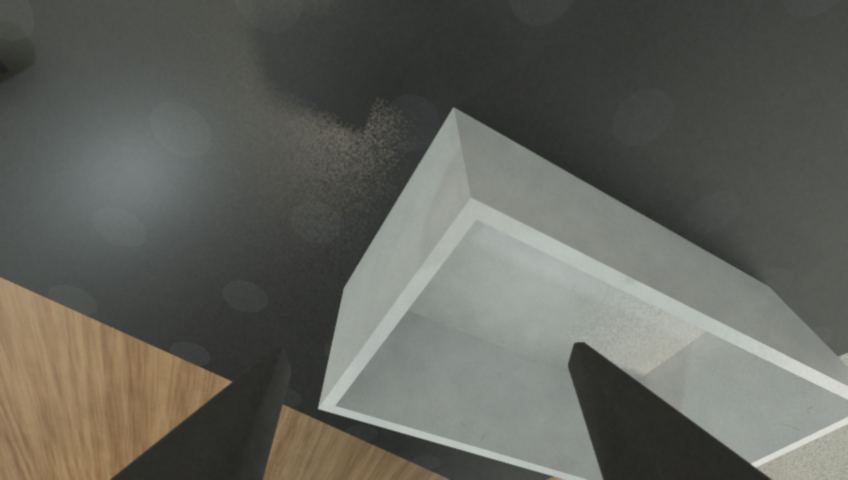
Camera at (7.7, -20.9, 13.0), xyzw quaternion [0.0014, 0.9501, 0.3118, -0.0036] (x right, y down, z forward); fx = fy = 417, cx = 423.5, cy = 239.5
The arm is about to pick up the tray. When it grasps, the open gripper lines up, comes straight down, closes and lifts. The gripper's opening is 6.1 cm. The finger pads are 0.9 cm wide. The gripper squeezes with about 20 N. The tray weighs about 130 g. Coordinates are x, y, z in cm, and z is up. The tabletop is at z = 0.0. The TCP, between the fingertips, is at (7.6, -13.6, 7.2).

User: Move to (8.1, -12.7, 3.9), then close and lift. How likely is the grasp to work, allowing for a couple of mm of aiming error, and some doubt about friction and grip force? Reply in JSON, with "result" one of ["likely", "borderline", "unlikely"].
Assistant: {"result": "likely"}

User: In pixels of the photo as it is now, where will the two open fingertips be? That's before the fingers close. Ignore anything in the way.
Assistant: (303, 286) and (512, 281)

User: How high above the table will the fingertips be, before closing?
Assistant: 3.9 cm

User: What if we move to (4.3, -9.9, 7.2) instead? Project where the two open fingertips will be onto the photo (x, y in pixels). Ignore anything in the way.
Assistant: (435, 444) and (663, 440)

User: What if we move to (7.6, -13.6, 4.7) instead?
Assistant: (312, 281) and (543, 276)

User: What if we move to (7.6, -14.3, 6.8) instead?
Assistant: (285, 323) and (572, 317)
